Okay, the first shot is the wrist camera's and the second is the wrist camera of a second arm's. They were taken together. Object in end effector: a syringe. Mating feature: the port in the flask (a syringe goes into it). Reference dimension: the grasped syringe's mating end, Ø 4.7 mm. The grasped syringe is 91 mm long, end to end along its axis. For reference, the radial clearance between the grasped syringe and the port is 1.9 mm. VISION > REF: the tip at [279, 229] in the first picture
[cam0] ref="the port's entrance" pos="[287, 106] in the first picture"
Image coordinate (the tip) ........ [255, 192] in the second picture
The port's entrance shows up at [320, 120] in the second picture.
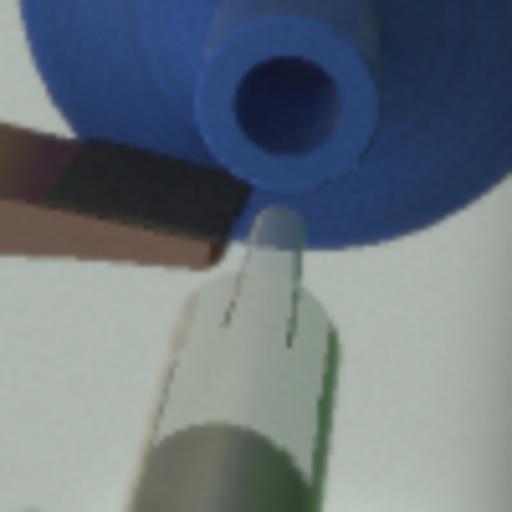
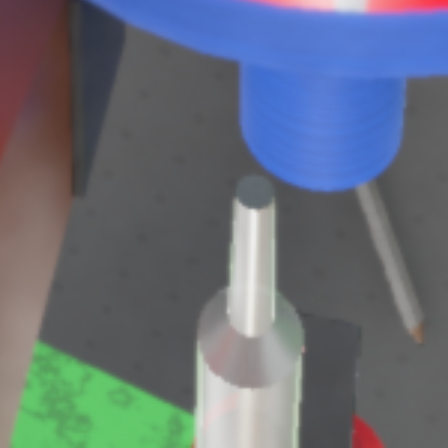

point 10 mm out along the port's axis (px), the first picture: [283, 150]
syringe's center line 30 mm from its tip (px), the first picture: [238, 428]
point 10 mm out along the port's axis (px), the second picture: [317, 197]
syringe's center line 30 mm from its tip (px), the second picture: [247, 403]
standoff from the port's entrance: 11 mm
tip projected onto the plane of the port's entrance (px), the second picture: [256, 109]
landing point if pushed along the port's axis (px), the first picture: [284, 177]
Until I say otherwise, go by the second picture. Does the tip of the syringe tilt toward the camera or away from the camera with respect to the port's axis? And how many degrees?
away, 2.4°
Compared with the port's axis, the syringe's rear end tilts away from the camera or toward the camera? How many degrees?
toward, 2.4°
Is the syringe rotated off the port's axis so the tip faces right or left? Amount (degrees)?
right, 1.1°
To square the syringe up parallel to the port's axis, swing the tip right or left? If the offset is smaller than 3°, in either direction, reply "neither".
neither
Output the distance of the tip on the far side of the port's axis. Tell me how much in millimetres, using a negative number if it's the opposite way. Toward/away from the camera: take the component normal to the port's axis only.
1
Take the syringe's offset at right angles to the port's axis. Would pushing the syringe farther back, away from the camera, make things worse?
Yes
